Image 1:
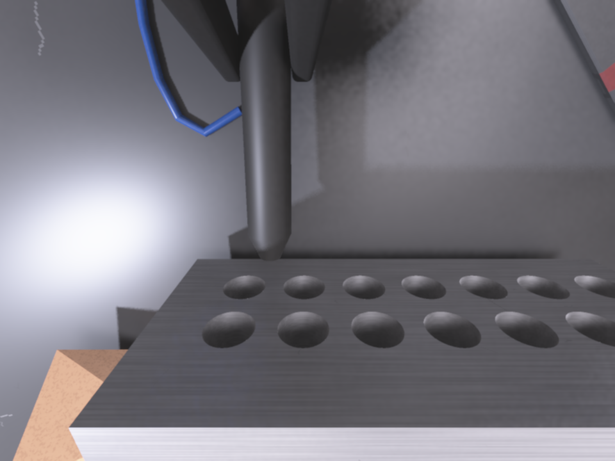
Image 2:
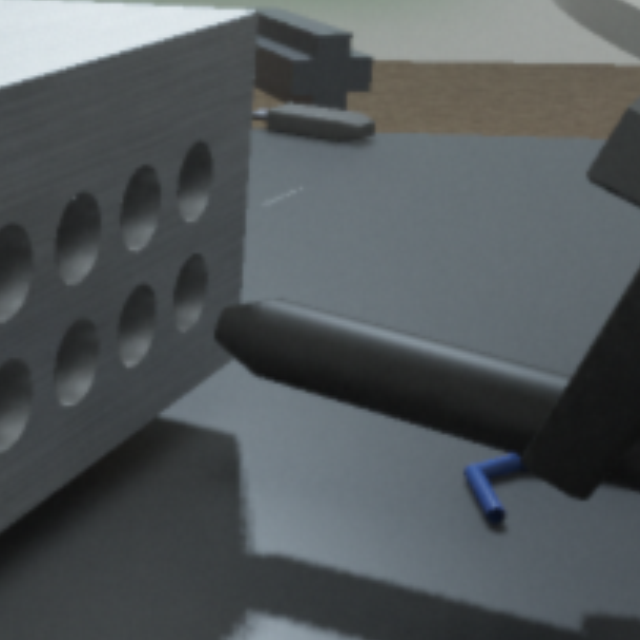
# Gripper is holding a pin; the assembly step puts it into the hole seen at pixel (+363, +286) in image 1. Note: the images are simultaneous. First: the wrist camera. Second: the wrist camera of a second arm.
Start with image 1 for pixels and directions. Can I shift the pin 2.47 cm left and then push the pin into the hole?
No. That move goes the wrong way. Tilt the pin's rear end 5° toward the camera, pivoting on its tip. Shift the pin 2.47 cm right. Then slide it straight in.

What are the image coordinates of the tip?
(270, 256)

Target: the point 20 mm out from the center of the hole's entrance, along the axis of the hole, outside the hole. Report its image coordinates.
(370, 216)

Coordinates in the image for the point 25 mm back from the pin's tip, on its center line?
(267, 157)

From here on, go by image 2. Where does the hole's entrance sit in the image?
(77, 362)

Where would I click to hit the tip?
(223, 324)

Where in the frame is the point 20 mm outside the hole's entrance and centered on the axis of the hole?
(227, 395)

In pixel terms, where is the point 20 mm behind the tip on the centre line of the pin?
(368, 366)

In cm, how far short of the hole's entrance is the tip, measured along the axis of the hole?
0.84 cm

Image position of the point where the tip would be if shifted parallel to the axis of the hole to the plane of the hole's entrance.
(167, 313)

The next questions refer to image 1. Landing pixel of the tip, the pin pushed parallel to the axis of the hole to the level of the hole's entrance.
(272, 284)
